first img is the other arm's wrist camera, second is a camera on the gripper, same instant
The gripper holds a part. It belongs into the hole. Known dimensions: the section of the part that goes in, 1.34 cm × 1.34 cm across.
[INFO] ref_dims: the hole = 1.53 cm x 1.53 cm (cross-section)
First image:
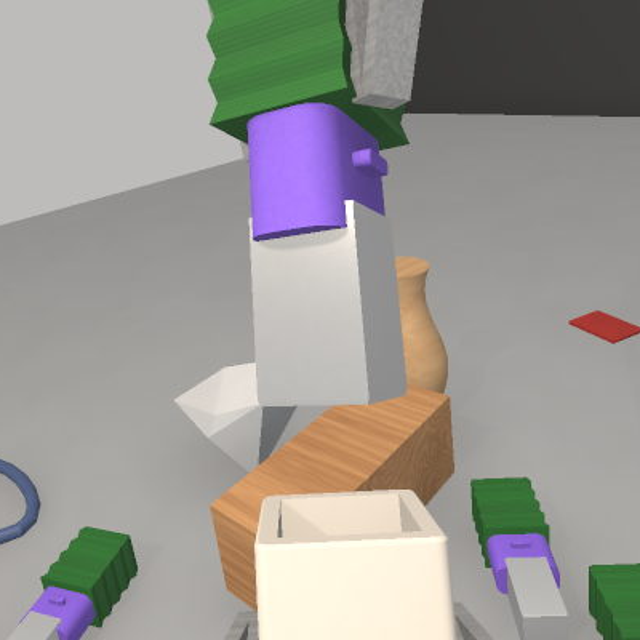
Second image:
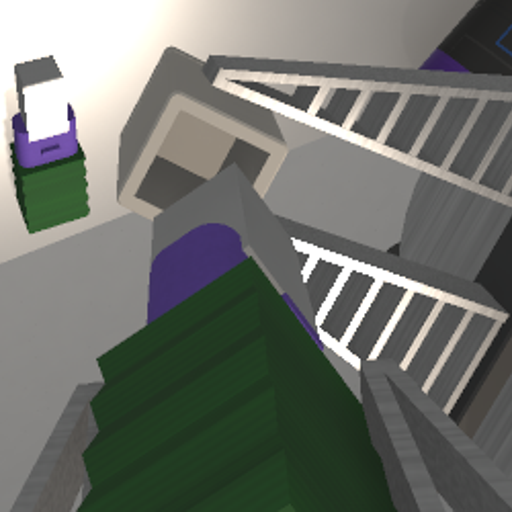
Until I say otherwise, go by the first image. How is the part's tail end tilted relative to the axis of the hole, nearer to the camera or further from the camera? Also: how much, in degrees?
Further, 3°

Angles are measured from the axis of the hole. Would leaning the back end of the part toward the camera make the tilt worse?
No

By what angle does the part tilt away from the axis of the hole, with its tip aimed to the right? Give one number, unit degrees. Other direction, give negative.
0

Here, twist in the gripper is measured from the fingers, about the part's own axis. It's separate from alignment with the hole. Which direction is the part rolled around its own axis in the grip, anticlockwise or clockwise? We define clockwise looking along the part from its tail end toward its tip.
Anticlockwise

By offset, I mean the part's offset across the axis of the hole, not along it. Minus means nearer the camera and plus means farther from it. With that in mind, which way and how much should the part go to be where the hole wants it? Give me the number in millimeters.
+2.1 mm

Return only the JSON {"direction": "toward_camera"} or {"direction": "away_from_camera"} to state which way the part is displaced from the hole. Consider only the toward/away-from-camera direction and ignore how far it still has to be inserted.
{"direction": "toward_camera"}

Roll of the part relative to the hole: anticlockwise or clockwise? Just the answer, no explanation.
Clockwise
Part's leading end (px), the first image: (335, 400)
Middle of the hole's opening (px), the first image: (343, 513)
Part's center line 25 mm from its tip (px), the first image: (320, 195)
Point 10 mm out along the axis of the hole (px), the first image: (337, 425)
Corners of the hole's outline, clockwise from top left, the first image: (280, 499), (398, 493), (422, 531), (277, 538)
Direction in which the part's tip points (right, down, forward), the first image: [0.05, 0.98, -0.21]
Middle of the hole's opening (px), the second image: (202, 175)
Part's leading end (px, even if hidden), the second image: (222, 227)
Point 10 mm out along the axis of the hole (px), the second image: (207, 207)
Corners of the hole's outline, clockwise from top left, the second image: (180, 109), (270, 153), (223, 239), (133, 196)
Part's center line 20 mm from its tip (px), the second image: (233, 317)
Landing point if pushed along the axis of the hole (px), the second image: (214, 182)
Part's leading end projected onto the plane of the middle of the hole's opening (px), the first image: (343, 519)

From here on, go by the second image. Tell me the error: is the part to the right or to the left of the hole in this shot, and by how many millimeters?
To the right, 1.6 millimeters

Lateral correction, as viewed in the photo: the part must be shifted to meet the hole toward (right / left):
Left
